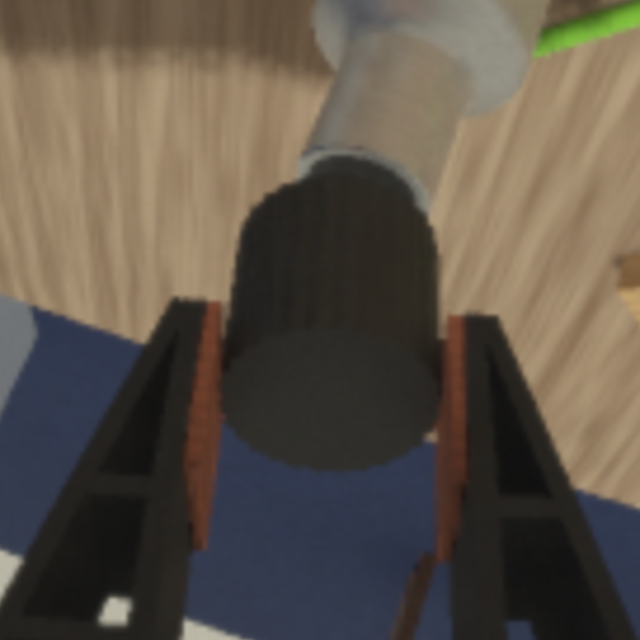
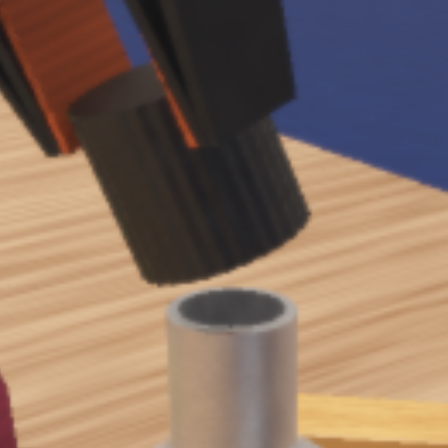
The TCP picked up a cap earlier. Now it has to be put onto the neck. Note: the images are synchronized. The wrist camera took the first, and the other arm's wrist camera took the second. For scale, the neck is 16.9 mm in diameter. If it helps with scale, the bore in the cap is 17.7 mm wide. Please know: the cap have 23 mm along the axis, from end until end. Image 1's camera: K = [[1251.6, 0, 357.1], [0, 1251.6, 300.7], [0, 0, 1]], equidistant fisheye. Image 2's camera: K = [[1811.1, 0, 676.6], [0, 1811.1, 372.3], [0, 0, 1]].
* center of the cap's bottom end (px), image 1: [338, 250]
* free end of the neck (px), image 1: [361, 193]
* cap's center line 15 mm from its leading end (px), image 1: [332, 347]
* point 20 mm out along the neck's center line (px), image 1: [308, 333]
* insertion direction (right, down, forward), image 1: [0.30, -0.82, 0.49]
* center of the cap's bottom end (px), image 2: [226, 244]
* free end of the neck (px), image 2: [232, 307]
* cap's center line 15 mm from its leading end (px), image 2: [180, 138]
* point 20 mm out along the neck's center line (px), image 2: [229, 161]
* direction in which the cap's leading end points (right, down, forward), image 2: [0.28, 0.86, 0.43]
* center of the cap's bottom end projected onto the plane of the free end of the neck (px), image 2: [227, 309]
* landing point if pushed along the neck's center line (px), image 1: [361, 188]
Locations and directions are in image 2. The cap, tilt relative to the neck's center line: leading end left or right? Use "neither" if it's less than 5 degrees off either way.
right
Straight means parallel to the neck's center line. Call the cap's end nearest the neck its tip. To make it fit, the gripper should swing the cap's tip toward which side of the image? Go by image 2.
Left
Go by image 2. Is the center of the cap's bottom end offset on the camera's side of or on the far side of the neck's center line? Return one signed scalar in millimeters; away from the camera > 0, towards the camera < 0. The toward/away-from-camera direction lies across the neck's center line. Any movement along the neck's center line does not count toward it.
-1
